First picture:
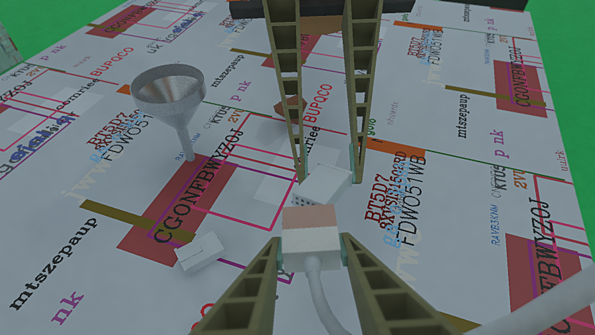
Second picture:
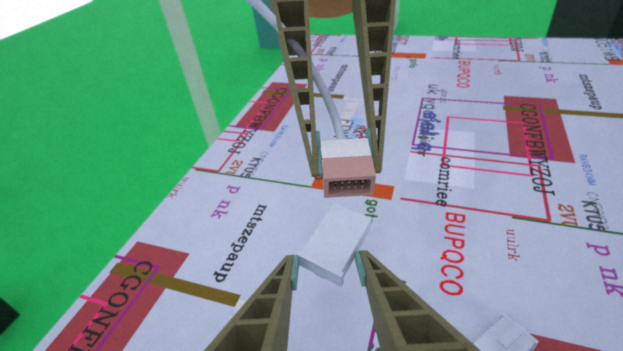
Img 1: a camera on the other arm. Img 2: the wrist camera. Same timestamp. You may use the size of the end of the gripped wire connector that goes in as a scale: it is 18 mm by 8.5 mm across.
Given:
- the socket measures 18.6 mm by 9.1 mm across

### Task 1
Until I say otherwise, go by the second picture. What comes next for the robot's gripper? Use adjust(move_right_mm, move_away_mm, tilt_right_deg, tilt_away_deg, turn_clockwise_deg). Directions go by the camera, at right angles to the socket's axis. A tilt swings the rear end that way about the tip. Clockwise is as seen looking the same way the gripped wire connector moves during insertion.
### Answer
adjust(0.7, -5.0, 33, 1, 2)
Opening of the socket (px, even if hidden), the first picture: (308, 215)
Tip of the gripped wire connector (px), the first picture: (307, 205)
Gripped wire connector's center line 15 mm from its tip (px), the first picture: (322, 187)
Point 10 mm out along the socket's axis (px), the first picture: (307, 199)
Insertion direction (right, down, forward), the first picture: [0.02, 0.63, -0.78]
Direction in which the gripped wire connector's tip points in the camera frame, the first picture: [-0.53, 0.52, -0.67]
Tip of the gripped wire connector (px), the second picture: (352, 215)
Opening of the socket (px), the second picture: (349, 187)
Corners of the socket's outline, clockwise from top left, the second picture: (328, 181), (371, 179), (369, 192), (328, 194)
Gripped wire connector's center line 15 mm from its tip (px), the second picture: (335, 242)
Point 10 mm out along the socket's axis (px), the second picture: (352, 205)
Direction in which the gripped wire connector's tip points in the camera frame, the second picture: [0.51, -0.69, 0.52]
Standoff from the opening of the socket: 12 mm
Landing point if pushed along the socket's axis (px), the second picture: (349, 194)
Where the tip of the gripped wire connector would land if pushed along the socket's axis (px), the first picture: (309, 223)
